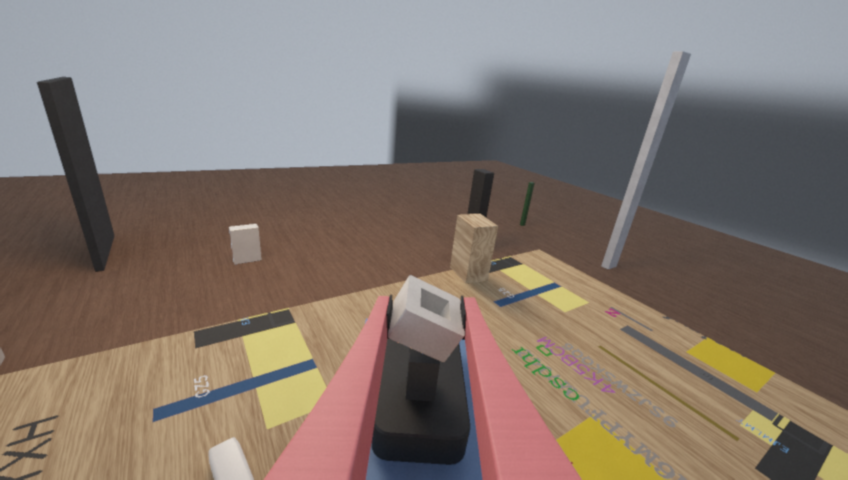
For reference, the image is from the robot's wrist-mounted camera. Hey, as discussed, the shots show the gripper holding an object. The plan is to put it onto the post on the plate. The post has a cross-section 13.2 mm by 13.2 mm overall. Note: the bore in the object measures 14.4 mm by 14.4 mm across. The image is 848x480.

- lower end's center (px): (417,329)
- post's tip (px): (424,352)
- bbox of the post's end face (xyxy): [409, 341, 439, 364]
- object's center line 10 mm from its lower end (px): (428,314)
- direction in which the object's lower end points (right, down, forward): [-0.48, 0.79, 0.37]
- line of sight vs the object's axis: 55.7 degrees
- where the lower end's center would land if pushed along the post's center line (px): (416,343)
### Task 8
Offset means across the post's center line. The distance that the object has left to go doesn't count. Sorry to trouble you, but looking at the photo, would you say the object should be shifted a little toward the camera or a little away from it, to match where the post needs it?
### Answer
toward
